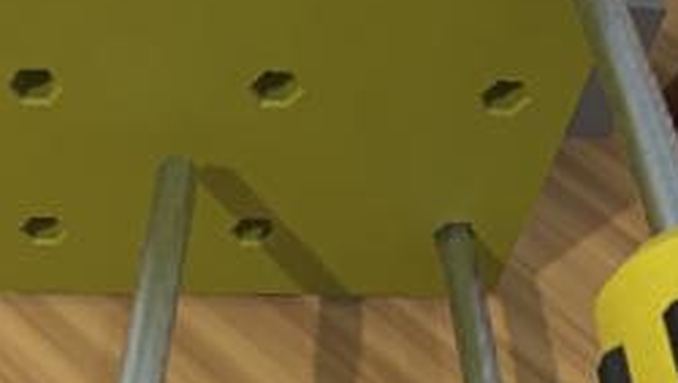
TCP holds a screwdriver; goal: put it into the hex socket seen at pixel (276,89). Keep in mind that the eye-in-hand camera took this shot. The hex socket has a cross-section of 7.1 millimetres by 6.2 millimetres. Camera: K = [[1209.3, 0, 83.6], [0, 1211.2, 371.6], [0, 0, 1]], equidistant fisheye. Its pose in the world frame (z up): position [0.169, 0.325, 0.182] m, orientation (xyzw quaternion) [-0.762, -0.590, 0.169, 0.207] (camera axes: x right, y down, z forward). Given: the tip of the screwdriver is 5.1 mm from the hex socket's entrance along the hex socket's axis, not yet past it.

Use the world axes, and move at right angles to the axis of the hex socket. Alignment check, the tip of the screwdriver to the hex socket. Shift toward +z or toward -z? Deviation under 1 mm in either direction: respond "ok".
+z
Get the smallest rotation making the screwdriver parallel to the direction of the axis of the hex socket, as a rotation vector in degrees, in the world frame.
[0, 1, 10]
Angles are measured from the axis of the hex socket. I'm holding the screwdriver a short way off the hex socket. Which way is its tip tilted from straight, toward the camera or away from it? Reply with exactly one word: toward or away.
away
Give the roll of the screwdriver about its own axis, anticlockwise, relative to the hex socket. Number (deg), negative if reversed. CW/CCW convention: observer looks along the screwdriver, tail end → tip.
-2
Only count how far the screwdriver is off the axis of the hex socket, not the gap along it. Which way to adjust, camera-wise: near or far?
Near.
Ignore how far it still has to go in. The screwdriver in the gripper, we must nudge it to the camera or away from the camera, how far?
To the camera, 10.0 mm.
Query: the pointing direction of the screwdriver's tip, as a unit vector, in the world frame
[-0.91, 0.41, -0.01]
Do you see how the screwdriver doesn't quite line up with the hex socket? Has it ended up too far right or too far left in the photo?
It's ended up too far left.
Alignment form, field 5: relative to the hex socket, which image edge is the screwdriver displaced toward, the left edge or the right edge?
Left edge
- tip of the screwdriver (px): [179, 167]
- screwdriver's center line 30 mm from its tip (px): [149, 332]
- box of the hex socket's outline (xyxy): [253, 74, 299, 104]
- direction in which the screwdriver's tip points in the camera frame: [0.18, -0.84, 0.52]
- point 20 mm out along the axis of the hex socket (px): [288, 195]
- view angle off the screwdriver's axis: 49 deg
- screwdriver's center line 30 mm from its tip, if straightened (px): [186, 336]
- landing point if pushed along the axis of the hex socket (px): [177, 142]
